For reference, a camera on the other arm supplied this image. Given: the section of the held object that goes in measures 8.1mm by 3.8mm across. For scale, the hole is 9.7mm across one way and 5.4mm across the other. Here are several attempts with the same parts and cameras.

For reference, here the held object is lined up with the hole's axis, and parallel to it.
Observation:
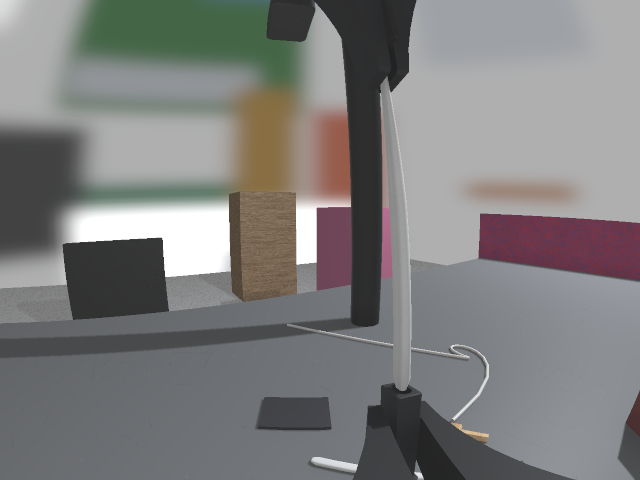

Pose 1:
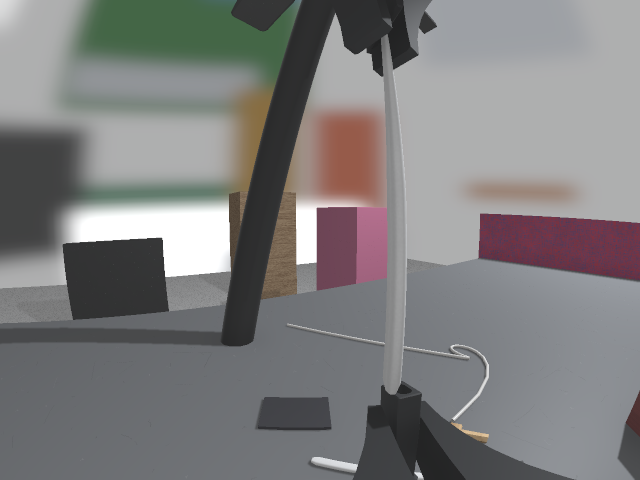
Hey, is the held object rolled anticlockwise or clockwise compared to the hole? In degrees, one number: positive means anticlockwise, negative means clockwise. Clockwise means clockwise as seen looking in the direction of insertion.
-2
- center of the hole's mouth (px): (400, 388)
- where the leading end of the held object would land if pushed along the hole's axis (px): (390, 398)
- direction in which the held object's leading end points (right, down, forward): [-0.01, 1.00, -0.04]
